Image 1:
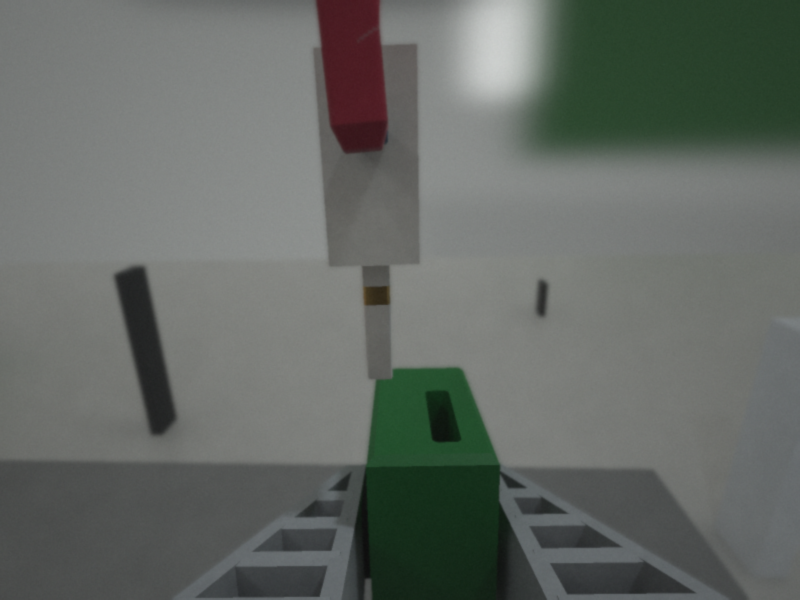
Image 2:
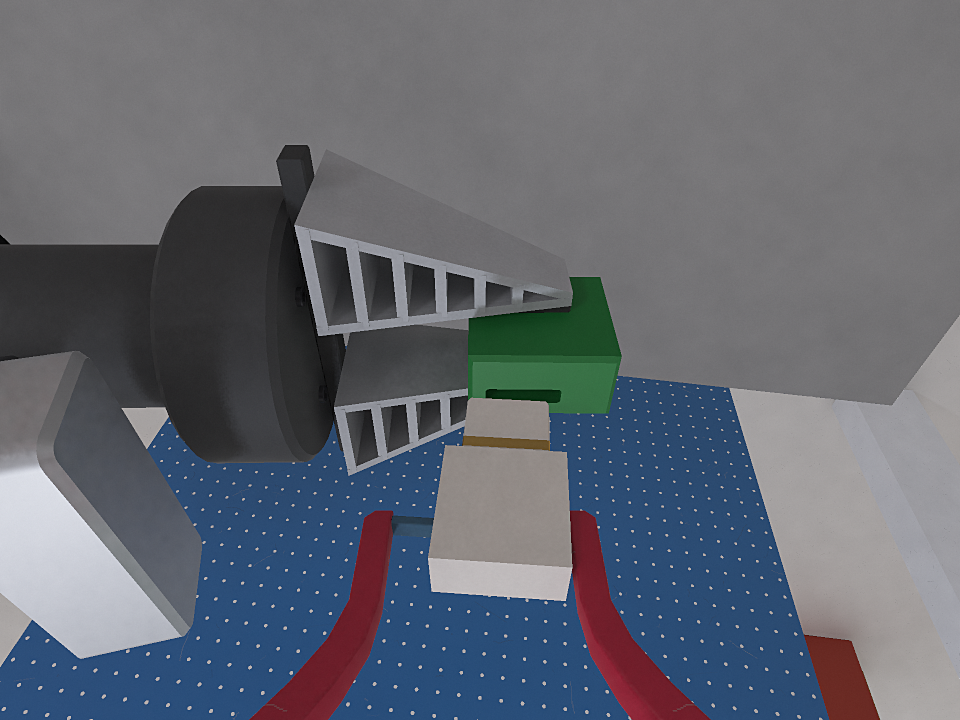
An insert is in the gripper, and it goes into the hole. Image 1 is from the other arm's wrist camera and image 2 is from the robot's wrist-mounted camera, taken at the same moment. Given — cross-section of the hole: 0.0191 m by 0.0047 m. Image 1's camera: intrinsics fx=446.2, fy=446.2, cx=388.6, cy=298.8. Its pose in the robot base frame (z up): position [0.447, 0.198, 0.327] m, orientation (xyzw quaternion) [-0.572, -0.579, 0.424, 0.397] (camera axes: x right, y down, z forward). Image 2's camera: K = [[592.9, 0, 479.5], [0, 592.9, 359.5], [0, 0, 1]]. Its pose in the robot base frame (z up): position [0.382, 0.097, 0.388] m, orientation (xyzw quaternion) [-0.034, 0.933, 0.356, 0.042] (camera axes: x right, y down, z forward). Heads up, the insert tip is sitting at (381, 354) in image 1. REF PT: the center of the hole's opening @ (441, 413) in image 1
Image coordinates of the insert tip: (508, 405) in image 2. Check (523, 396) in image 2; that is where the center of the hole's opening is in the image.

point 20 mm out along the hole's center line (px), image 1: (441, 304)
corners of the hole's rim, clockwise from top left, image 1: (424, 390), (448, 390), (462, 441), (432, 442)
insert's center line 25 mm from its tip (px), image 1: (374, 197)
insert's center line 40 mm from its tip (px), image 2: (499, 569)
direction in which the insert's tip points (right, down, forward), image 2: [0.07, -0.66, 0.75]
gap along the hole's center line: 13.1 mm
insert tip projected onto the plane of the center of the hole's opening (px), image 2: (506, 366)
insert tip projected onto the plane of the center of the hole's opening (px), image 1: (383, 427)
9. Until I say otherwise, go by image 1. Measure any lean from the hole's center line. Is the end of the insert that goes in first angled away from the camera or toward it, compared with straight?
away
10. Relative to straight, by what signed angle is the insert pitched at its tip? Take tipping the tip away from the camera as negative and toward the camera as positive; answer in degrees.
-4°
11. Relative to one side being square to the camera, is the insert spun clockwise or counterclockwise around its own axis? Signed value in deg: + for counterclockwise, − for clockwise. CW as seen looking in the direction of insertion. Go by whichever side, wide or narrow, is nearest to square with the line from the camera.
-2
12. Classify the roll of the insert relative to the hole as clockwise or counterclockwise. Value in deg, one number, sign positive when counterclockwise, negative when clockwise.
1
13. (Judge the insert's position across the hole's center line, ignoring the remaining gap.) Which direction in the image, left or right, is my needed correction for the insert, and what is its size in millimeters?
Right, 10.1 mm
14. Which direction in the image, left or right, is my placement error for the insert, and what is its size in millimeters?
Left, 10.1 mm
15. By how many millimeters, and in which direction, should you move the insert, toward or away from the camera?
5.0 mm away from the camera
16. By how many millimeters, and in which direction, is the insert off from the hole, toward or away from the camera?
5.0 mm toward the camera
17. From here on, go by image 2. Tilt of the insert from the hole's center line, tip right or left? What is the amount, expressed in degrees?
right, 4 degrees
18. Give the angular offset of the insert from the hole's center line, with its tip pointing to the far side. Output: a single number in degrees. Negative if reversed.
1
